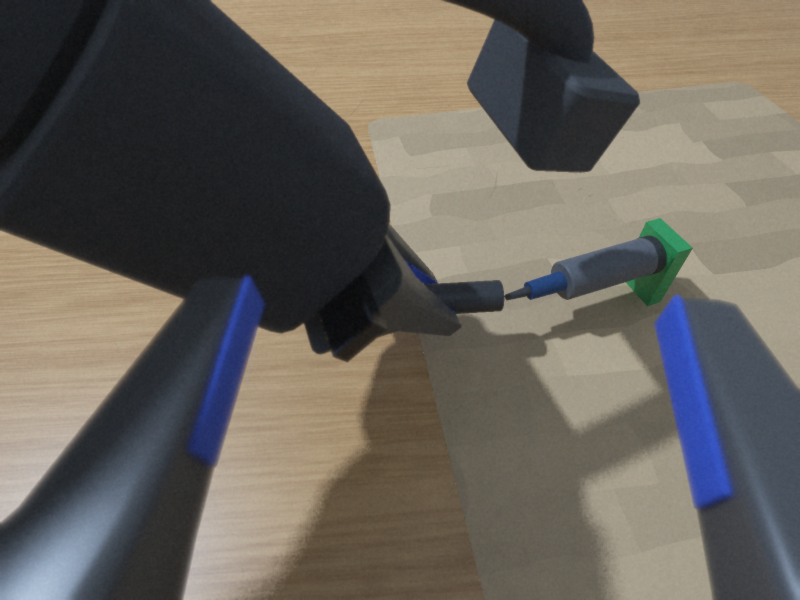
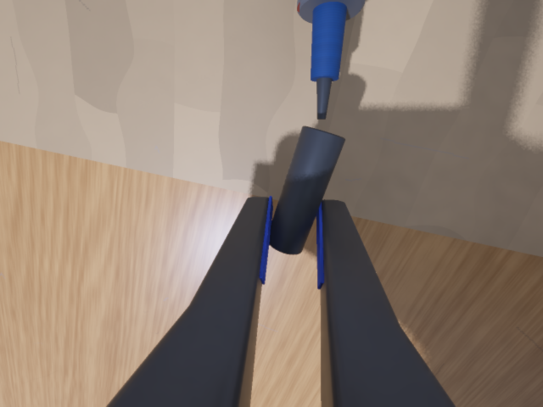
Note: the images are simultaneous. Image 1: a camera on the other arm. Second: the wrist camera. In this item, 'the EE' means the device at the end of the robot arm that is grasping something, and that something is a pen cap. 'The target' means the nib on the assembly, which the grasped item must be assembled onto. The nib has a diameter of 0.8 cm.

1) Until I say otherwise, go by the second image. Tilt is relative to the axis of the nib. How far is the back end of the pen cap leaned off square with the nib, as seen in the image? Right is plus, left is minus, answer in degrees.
-16°
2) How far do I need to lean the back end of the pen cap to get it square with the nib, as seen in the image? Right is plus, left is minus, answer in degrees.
16°
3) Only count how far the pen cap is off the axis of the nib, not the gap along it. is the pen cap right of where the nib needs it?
yes
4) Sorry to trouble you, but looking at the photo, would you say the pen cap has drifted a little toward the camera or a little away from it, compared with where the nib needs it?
toward
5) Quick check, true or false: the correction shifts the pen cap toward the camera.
False
